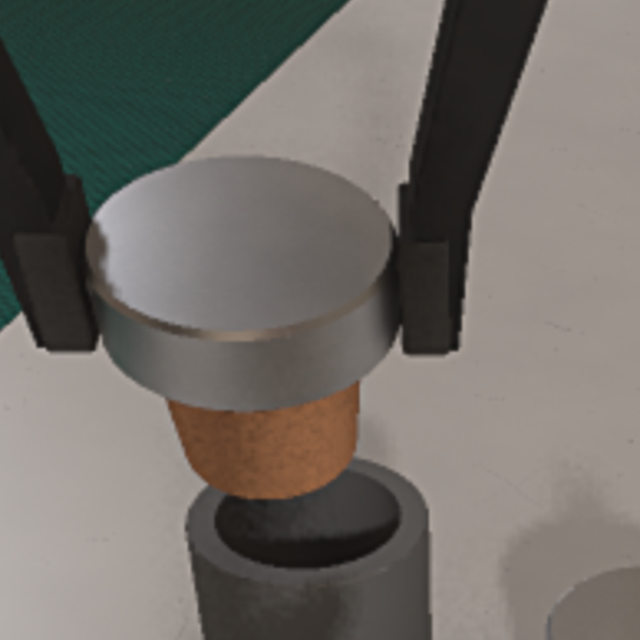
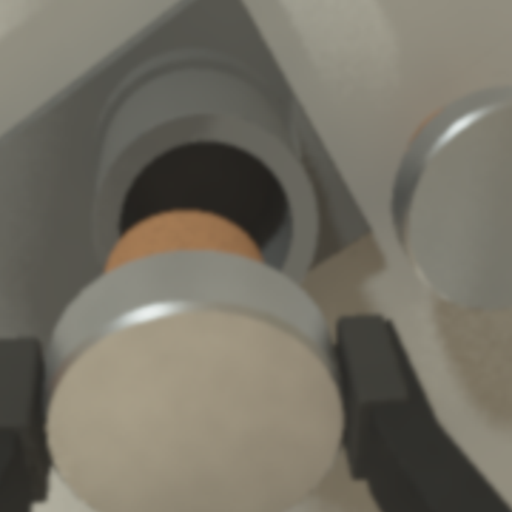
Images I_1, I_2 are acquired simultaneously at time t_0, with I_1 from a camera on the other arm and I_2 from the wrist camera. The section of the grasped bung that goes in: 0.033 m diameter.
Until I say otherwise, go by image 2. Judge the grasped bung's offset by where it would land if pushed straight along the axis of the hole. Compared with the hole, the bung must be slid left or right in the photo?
Right
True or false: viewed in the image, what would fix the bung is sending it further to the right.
True
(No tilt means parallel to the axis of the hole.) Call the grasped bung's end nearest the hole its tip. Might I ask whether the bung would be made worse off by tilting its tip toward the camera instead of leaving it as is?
Yes
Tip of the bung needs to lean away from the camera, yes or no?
Yes
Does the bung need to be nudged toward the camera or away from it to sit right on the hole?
Toward it
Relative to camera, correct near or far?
Near
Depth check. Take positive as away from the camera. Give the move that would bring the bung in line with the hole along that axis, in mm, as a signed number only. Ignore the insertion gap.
-3.3
